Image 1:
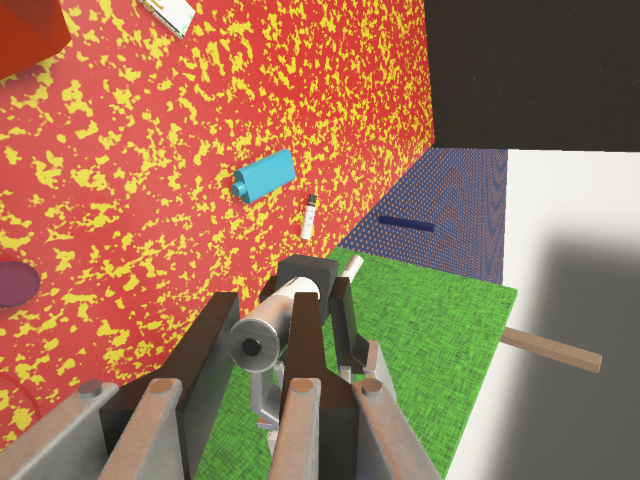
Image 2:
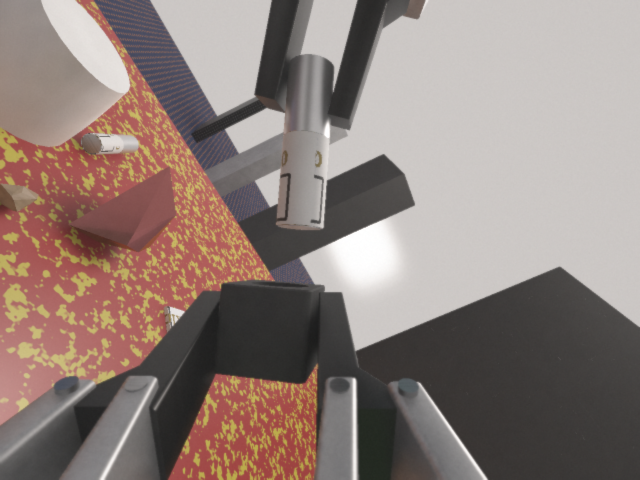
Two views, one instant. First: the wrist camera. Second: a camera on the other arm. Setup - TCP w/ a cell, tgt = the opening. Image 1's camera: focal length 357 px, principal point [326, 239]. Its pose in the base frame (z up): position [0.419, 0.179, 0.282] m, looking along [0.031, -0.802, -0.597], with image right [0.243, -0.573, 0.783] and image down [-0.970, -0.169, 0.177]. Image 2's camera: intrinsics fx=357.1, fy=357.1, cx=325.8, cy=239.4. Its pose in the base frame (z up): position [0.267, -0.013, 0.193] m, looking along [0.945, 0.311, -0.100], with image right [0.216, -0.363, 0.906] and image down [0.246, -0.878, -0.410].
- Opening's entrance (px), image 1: [302, 294]
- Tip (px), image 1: [301, 294]
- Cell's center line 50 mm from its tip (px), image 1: [268, 329]
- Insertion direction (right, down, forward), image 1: [0.17, -0.10, 0.98]
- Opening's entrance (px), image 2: [280, 284]
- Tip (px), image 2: [299, 227]
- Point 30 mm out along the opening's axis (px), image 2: [286, 204]
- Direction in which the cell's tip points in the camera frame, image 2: [-0.07, 1.00, -0.06]
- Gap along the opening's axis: 22 mm
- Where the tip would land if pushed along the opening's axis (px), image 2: [295, 284]
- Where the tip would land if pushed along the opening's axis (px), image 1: [311, 284]

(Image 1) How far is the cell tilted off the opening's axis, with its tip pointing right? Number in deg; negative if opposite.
0

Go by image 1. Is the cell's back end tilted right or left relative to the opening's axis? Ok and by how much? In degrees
0°

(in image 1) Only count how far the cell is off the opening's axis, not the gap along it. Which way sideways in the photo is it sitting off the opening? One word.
right

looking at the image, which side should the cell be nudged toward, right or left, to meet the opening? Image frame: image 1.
left

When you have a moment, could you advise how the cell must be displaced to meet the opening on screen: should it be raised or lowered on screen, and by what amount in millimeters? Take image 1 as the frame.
Lowered, 6 mm

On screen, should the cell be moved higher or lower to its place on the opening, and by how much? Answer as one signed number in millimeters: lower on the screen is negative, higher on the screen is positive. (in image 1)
-6 mm
